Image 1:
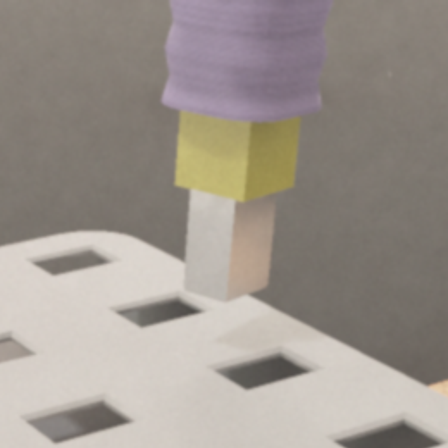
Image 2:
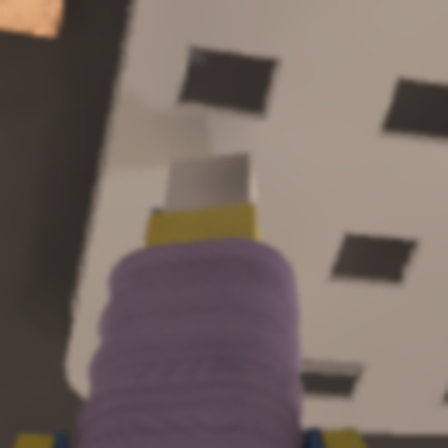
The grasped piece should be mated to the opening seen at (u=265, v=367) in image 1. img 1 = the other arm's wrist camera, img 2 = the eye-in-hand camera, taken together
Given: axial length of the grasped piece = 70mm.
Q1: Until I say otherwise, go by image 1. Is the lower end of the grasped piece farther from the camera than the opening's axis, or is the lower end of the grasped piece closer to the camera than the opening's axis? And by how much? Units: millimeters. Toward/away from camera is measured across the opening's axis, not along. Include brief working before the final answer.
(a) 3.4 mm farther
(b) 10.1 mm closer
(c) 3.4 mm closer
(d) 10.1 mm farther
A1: Image 1: tip at (225, 289), opening at (265, 367)
Image 2: tip at (214, 178), opening at (228, 83)
Let g be the gap along the axis, d the offset away from image 1's camera, and s the offset to the right in image 1
s ≈ -6.8 mm
In image 1 it looks 13.2 mm out along the axis: 0.92 g + 0.4 d + 0.01 s = 13.2
In image 2 it looks -4.2 mm across the axis (right is positive): -0.81 d - 0.58 s = -4.2
Solving: g = 10.1 mm, d = 10.1 mm
Answer: d

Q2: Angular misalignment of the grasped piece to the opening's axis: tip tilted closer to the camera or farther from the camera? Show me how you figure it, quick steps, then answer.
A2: Tip at (225, 289)
30 mm back along its center line: (241, 113)
If it were straight, that would be at (226, 115)
The difference has a component of 2.3 px farther from the camera
At about 1.56 px/mm, that's 2.3 / 1.56 = 1.5 mm
Its tail end leans asin(1.5 / 30) = 3° that way, so its tip points closer to the camera
Answer: closer

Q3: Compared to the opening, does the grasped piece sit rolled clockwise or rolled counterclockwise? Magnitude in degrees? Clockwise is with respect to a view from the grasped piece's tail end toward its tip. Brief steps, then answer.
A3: Across its tip, its midline runs from (205, 283) to (245, 295)
Matched to the opening, that would run from (211, 282) to (239, 296)
So it's rolled about 21° counterclockwise
Answer: 21° counterclockwise

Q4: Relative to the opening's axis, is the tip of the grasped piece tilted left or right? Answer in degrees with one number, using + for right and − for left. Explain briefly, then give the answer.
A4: Tip at (225, 289)
30 mm back along its center line: (241, 113)
If it were straight, that would be at (226, 115)
The difference has a component of 15.0 px right
At about 6.15 px/mm, that's 15.0 / 6.15 = 2.4 mm
Its tail end leans asin(2.4 / 30) = 5° that way, so its tip points left
Answer: -5

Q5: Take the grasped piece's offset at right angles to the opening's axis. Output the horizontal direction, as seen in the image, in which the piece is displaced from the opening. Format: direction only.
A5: left

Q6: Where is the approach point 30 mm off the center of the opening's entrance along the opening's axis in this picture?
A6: (267, 194)

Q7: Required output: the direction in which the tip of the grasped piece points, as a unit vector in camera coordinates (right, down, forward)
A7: [-0.06, 0.91, 0.41]

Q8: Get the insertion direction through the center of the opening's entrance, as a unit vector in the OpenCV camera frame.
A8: [0.02, 0.89, 0.45]

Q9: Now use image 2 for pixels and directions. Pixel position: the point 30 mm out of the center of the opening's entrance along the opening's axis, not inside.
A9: (242, 189)

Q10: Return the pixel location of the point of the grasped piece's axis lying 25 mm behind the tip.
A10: (206, 275)

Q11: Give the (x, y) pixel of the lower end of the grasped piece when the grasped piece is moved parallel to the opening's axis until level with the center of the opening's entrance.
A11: (211, 144)

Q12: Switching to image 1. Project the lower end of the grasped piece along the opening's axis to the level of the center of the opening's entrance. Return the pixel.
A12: (225, 344)

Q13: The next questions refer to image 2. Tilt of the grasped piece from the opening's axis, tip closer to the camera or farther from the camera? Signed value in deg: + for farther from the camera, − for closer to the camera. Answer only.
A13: 2

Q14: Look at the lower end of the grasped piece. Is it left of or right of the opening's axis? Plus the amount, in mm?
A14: 3.9 mm left
